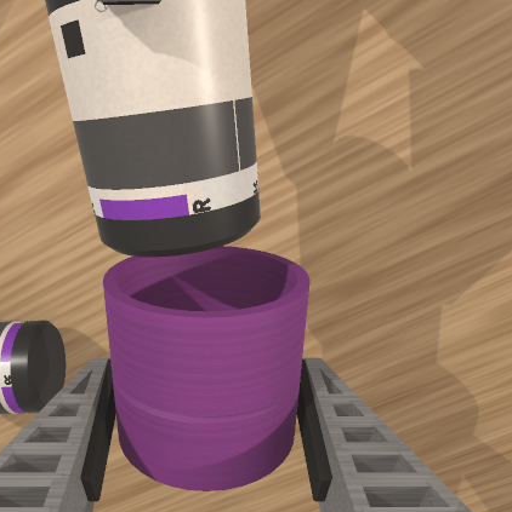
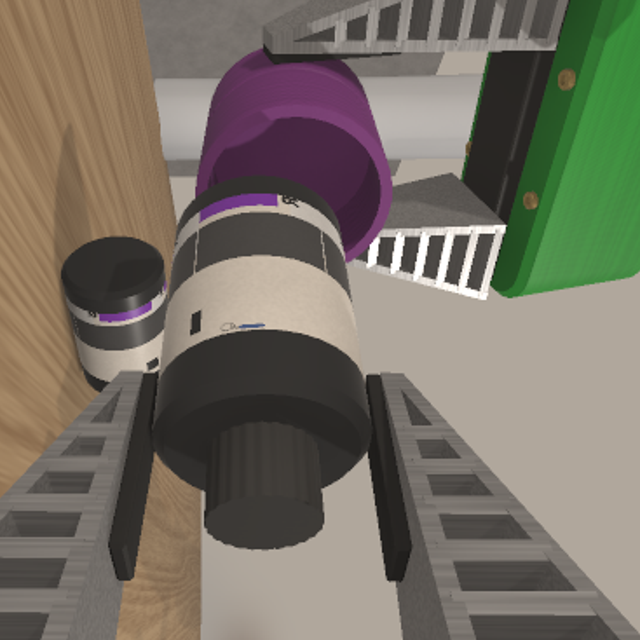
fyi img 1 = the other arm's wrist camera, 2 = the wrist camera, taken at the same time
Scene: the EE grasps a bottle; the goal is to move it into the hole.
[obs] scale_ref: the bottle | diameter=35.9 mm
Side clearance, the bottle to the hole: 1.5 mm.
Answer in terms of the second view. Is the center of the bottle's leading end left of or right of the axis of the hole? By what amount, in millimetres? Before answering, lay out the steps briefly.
Leading end at (258, 237), hole at (293, 199)
Gap along the axis ≈ 7.2 mm
Pushed straight in, it lands at (258, 220)
Its miss has a component of 35.4 px left
Scale that way ≈ 4.42 px/mm
Offset = 35.4 / 4.42 = 8.0 mm
Final answer: 8.0 mm left
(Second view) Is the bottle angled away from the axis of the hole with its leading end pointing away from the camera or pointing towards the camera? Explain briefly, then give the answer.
If it were straight, the bottle would be seen about 33° from end-on
It's seen about 40° from end-on
Its back end leans 40 - 33 = 7° away from the camera, so its leading end points towards the camera
Final answer: Towards
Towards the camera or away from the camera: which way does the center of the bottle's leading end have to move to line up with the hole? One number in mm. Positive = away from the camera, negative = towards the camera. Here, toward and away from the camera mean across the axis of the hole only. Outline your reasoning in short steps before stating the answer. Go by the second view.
The second view: leading end at (258, 237), hole at (293, 199)
The first view: leading end at (181, 232), hole at (206, 274)
Let g be the gap along the axis, d the offset away from the second view's camera, and s the offset to the right in the second view
s ≈ -8.0 mm
In the second view it looks 7.8 mm out along the axis: 0.5 g + 0.87 d + 0.05 s = 7.8
In the first view it looks 9.4 mm out along the axis: 0.94 g - 0.01 d - 0.34 s = 9.4
Solving: g = 7.2 mm, d = 5.3 mm
Final answer: -5.3
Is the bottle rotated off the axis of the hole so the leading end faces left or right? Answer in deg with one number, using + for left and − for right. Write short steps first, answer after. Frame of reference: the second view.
Leading end at (258, 237)
50 mm back along its center line: (262, 433)
If it were straight, that would be at (254, 410)
The difference has a component of 6.4 px right
At about 6.15 px/mm, that's 6.4 / 6.15 = 1.0 mm
Its back end leans asin(1.0 / 50) = 1° that way, so its leading end points left
Final answer: 1
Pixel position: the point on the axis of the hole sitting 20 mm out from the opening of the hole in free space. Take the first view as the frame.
(206, 179)
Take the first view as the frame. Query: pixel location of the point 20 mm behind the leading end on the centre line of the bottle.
(167, 139)
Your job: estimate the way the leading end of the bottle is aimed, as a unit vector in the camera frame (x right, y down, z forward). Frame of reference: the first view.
[0.12, 0.90, 0.43]
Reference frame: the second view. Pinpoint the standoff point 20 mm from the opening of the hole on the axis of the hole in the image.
(296, 250)
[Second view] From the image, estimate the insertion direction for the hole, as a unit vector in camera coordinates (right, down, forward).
[0.00, -0.61, 0.79]
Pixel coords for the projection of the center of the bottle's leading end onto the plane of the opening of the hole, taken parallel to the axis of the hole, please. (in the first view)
(182, 262)
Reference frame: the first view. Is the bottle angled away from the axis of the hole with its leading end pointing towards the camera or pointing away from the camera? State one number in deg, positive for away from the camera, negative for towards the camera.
1
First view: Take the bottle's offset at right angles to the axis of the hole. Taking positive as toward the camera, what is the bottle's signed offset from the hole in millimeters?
-8.0 mm
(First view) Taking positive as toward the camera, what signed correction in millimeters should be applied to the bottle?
+8.0 mm
